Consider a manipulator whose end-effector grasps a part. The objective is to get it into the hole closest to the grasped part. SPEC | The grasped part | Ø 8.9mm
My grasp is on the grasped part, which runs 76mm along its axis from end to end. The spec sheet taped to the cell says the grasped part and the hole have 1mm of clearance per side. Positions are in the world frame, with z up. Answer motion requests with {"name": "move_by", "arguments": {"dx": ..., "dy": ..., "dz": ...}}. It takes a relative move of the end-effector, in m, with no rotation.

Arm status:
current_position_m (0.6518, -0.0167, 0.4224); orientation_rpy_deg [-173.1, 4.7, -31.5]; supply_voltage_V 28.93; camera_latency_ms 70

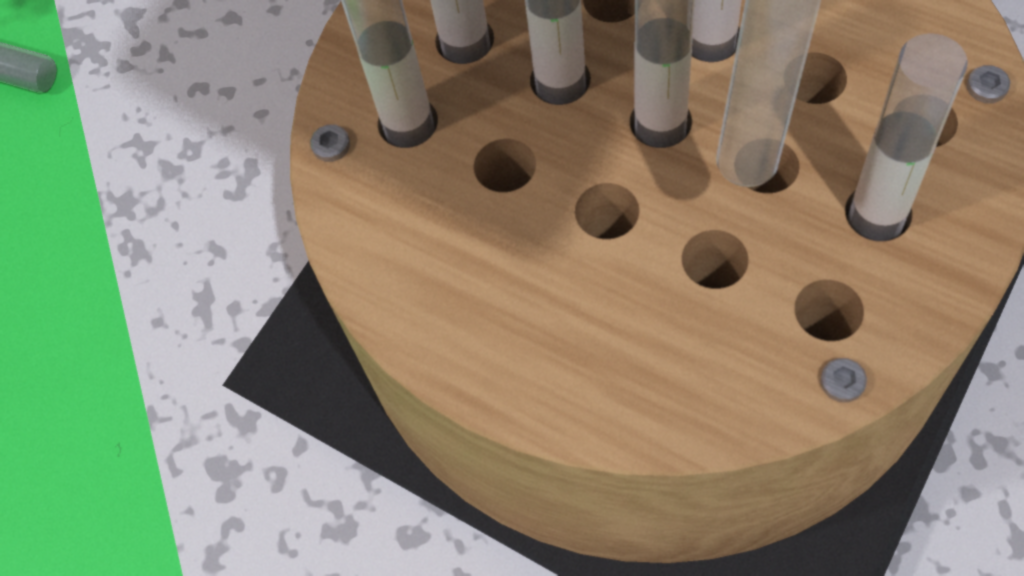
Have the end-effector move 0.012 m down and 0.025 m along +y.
{"name": "move_by", "arguments": {"dx": 0.0000, "dy": 0.0250, "dz": -0.0120}}
